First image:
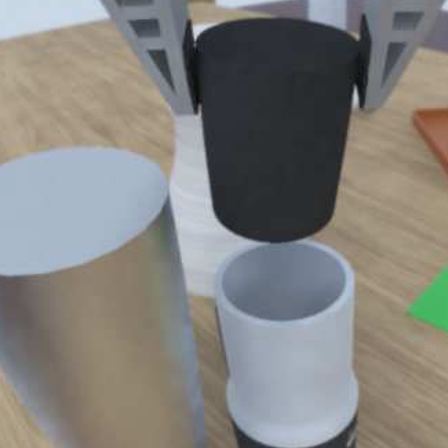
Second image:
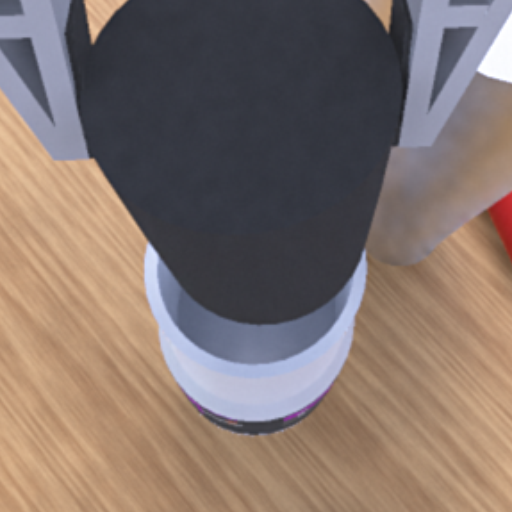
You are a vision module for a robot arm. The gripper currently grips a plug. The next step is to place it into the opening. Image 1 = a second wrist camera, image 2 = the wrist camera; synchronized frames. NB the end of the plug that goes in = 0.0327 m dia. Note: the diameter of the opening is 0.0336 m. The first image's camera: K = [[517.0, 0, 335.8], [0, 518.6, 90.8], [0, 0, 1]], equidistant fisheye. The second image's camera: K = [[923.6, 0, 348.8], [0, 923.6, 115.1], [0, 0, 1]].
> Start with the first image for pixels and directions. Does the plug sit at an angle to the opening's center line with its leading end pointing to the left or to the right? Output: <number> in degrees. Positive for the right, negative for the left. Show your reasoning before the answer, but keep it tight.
Leading end at [273, 202]
30 mm back along its center line: [276, 90]
If it were straight, that would be at [267, 86]
The difference has a component of 8.5 px to the right
At about 4.54 px/mm, that's 8.5 / 4.54 = 1.9 mm
Its top leans asin(1.9 / 30) = 4° that way, so its leading end points to the left
Answer: -4
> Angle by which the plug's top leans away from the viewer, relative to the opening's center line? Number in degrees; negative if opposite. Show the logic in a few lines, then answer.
If it were straight, the plug would be seen about 59° from end-on
It's seen about 53° from end-on
Its top leans 59 - 53 = 6° toward the viewer, so its leading end points away from the viewer
Answer: -6
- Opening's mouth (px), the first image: [283, 278]
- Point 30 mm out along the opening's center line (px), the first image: [277, 181]
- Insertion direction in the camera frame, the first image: [0.00, 0.95, 0.33]
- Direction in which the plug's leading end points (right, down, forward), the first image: [-0.08, 0.91, 0.41]
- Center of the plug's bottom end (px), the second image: [265, 224]
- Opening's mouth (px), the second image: [256, 264]
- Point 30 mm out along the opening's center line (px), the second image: [256, 213]
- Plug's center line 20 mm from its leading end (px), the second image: [255, 167]
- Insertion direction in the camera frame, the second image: [-0.09, 0.39, 0.92]
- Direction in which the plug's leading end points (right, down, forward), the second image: [-0.02, 0.47, 0.88]
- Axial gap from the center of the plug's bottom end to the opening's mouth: 24.1 mm
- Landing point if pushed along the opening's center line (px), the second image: [264, 263]
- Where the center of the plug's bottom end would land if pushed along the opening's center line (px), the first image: [278, 278]
